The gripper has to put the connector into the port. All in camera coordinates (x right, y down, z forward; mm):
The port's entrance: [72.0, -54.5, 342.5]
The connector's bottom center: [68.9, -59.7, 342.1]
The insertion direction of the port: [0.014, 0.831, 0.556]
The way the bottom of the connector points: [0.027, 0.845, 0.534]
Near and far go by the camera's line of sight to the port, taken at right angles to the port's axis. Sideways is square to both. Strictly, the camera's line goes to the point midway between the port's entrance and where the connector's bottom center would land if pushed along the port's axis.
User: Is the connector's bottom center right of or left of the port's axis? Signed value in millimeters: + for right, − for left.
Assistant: -3
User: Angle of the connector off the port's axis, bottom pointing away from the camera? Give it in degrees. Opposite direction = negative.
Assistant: -1
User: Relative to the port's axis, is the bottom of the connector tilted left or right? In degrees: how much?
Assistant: Right, 1°
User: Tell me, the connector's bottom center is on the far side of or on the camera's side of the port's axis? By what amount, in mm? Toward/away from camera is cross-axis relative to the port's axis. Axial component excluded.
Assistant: Far side, 2 mm
